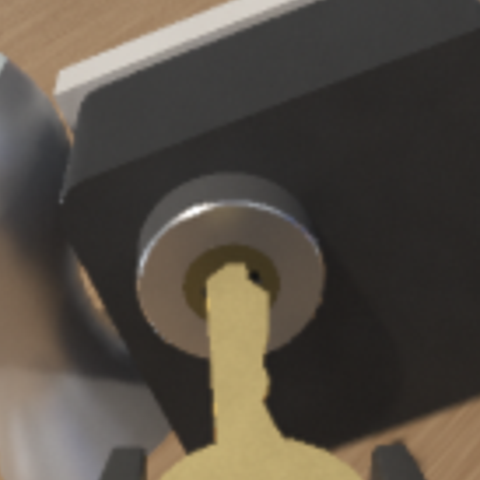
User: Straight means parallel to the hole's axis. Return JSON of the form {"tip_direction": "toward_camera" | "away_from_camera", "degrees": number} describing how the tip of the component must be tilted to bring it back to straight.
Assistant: {"tip_direction": "away_from_camera", "degrees": 9}
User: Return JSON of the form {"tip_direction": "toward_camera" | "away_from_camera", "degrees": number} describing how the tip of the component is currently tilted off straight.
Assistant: {"tip_direction": "toward_camera", "degrees": 9}
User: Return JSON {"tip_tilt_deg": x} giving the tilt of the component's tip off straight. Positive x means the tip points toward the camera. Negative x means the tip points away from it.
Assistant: {"tip_tilt_deg": 9}
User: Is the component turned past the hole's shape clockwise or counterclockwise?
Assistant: clockwise
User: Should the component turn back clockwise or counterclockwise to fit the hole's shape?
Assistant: counterclockwise
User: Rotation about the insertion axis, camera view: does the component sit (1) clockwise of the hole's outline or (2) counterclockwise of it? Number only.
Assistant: 1
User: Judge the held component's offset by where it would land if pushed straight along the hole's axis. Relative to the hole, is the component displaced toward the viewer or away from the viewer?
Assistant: Toward the viewer
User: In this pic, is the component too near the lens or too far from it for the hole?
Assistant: Too near
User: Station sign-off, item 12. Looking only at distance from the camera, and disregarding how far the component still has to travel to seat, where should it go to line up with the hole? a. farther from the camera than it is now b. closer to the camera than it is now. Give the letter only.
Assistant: a
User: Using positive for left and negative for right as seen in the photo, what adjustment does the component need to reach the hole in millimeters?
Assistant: +0.9 mm
